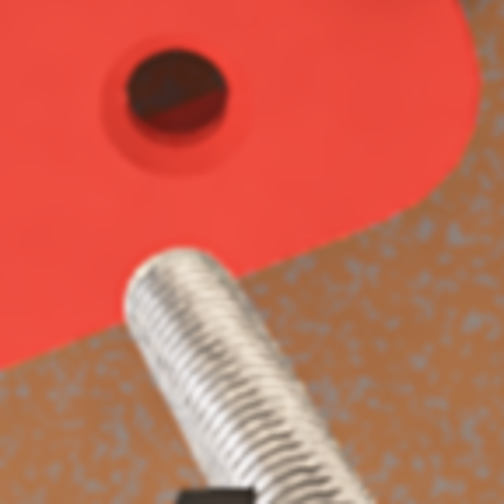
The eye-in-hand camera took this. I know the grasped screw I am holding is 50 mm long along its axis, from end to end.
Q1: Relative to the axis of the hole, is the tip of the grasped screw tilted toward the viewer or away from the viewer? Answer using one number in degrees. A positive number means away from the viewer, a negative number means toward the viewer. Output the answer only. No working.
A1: 0.8
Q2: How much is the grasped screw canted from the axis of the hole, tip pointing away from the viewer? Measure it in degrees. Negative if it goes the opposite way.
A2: 0.8
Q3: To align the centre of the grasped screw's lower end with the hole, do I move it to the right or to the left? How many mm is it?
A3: 0 mm
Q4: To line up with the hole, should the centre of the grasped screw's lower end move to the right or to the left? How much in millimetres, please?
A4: 0 mm
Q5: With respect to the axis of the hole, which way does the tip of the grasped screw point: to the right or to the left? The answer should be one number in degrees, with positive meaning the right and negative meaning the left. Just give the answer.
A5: -14.3
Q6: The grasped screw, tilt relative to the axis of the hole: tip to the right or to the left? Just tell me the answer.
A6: Left
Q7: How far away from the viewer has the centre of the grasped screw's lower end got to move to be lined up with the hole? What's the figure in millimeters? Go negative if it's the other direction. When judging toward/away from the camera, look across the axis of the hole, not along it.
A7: -5
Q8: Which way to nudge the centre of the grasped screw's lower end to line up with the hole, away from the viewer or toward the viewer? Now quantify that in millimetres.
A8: 5 mm toward
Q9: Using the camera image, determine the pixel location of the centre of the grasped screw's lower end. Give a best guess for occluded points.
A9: (178, 297)
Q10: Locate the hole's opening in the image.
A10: (176, 106)
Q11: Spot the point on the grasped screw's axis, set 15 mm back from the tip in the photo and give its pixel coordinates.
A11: (234, 395)
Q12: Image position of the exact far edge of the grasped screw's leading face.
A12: (177, 346)
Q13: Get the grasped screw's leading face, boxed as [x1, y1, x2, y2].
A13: [124, 247, 231, 346]
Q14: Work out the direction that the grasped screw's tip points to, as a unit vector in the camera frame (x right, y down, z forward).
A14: [-0.27, -0.37, 0.89]
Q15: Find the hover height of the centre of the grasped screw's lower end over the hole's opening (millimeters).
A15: 24
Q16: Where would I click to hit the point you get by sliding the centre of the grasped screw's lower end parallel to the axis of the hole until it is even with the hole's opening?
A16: (181, 165)
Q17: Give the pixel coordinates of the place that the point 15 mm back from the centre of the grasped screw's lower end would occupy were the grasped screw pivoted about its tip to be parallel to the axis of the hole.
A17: (176, 400)
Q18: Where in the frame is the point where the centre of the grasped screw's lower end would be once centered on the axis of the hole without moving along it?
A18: (173, 231)
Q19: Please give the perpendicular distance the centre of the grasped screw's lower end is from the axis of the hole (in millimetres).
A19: 5
